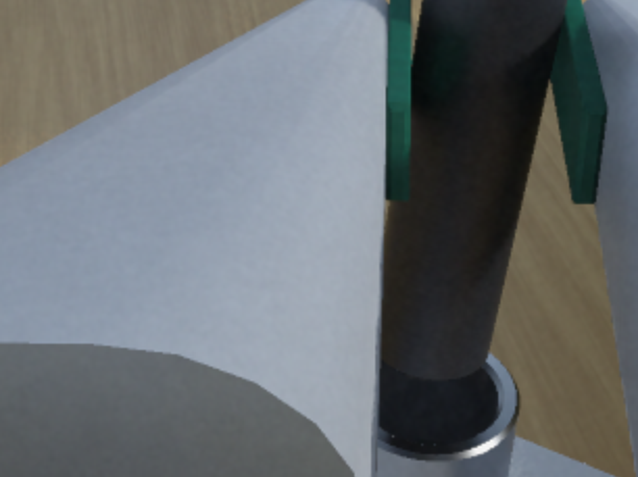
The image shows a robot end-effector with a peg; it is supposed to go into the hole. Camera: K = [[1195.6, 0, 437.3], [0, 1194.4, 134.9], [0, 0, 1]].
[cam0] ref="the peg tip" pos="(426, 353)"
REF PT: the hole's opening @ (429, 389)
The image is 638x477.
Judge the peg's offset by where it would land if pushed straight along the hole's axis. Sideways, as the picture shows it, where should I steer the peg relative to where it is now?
Further right
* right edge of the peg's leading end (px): (469, 360)
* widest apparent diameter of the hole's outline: 139 px
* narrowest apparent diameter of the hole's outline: 97 px
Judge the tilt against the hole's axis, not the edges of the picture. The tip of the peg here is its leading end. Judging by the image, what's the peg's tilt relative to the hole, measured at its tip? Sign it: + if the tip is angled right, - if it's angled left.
-4°
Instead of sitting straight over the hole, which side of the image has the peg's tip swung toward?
Left
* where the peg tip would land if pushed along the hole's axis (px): (422, 384)
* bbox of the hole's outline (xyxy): [360, 343, 499, 440]
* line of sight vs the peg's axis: 52°
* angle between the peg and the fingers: 96°
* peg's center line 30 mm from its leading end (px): (485, 46)
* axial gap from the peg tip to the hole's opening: 3.7 mm
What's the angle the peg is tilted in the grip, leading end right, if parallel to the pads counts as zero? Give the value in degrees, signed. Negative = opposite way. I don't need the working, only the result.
-7
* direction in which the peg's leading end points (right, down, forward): [-0.16, 0.87, 0.46]
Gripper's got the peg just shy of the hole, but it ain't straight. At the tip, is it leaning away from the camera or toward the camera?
Toward
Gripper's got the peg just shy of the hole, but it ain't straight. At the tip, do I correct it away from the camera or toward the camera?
Away
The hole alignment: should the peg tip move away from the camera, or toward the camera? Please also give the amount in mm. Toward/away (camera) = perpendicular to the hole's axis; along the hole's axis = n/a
toward, 0.6 mm
